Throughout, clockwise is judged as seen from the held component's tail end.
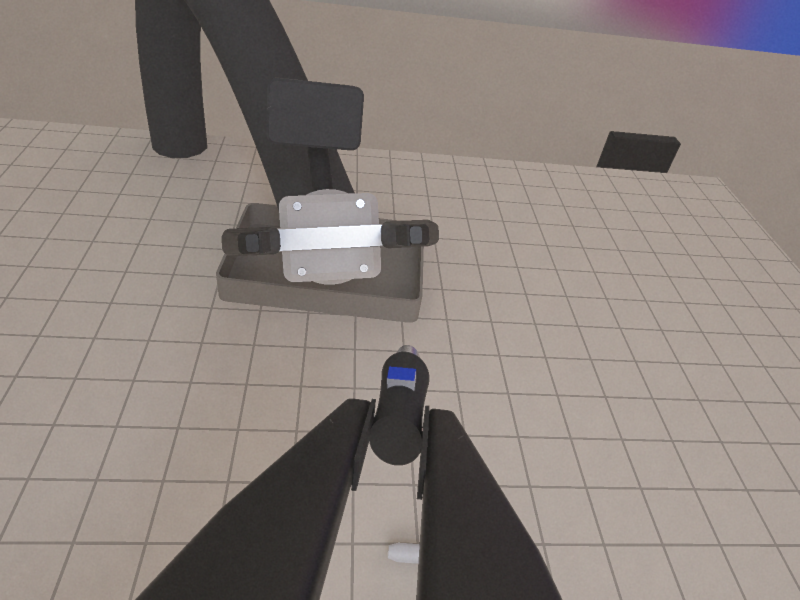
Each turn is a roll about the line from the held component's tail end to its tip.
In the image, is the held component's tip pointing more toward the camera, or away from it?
Away
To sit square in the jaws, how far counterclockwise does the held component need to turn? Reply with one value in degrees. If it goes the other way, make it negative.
-3.3
